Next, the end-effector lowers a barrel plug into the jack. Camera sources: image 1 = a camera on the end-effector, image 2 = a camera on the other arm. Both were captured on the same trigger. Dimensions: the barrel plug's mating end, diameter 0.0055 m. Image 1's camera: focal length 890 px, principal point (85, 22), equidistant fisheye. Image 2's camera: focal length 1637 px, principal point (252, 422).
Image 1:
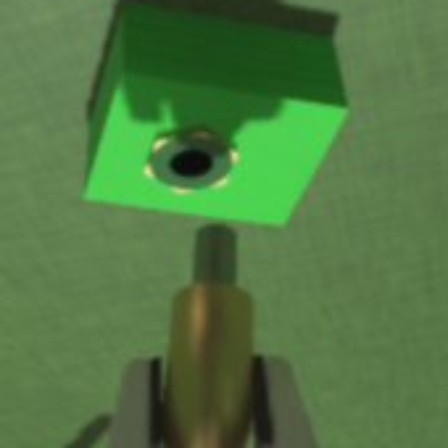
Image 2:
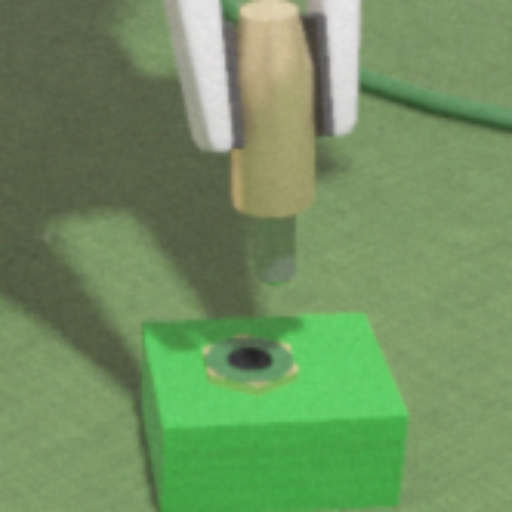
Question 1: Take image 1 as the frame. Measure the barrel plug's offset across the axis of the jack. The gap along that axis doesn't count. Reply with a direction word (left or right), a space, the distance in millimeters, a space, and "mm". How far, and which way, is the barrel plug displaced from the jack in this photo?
right 2.9 mm
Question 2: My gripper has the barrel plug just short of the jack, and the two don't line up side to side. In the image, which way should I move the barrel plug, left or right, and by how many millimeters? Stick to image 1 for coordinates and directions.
Left, 2.9 mm
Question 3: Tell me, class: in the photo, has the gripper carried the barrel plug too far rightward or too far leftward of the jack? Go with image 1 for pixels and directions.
It has carried it too far rightward.
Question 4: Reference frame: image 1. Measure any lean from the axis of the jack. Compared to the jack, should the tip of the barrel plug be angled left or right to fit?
Left.
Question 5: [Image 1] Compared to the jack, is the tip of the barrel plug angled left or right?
Right.
